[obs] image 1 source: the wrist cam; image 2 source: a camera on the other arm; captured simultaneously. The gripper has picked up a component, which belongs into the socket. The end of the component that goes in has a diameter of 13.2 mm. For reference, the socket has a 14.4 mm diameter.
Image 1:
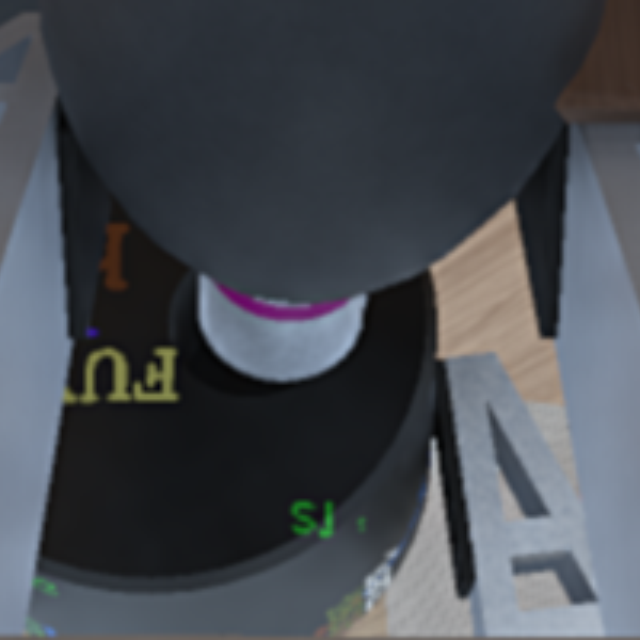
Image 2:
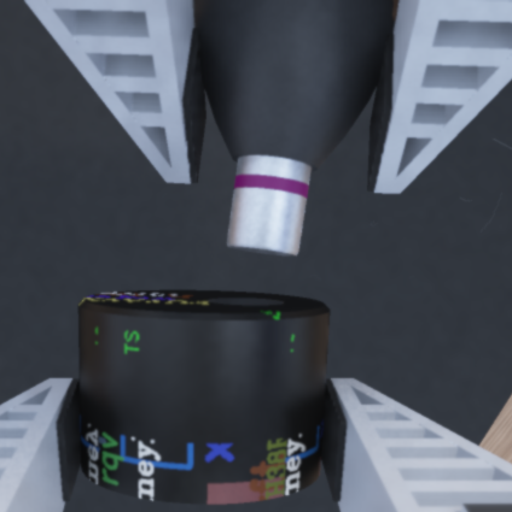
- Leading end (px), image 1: [279, 311]
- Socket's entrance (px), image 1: [252, 318]
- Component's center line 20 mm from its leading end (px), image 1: [296, 175]
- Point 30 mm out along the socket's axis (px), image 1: [229, 153]
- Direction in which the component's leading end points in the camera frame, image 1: [-0.06, 0.54, 0.84]
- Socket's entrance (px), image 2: [245, 301]
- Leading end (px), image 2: [261, 251]
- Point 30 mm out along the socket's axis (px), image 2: [251, 133]
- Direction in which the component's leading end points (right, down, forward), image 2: [-0.13, 0.98, 0.17]
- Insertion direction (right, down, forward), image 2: [-0.02, 0.97, 0.26]
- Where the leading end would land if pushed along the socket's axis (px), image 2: [259, 303]
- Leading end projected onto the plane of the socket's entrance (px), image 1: [284, 356]
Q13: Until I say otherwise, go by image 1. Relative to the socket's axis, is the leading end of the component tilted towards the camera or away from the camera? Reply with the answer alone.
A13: Towards
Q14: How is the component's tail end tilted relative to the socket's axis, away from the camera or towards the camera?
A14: Away
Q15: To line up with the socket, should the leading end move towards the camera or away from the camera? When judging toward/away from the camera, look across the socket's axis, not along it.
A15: Away
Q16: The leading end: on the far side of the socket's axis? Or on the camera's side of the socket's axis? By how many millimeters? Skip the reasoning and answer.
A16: 3.8 mm to the camera's side
